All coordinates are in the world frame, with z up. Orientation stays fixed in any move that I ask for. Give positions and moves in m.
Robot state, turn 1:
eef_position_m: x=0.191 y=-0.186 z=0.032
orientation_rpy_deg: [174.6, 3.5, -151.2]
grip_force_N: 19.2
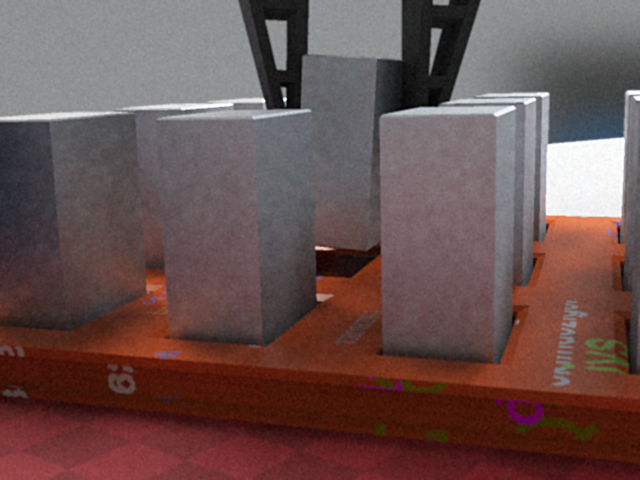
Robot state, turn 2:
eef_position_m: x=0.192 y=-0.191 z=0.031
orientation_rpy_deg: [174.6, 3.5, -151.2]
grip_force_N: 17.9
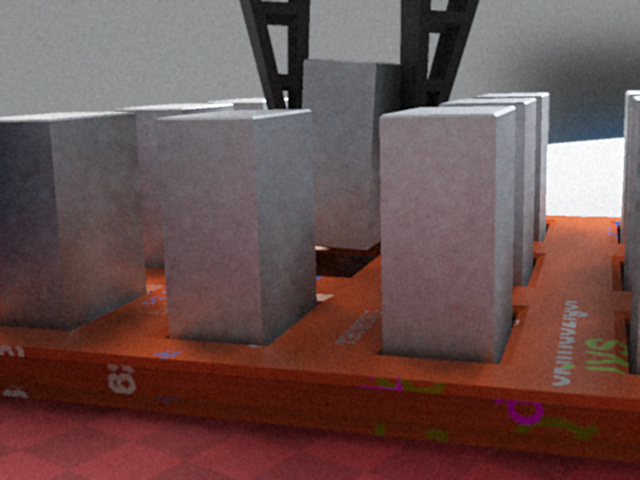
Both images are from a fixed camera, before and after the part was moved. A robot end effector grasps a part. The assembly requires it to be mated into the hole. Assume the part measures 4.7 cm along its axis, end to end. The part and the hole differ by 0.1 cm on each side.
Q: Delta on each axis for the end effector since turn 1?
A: x=0.001 y=-0.005 z=-0.001
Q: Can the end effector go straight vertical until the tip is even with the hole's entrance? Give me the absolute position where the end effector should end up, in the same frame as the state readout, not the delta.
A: x=0.192 y=-0.191 z=0.028
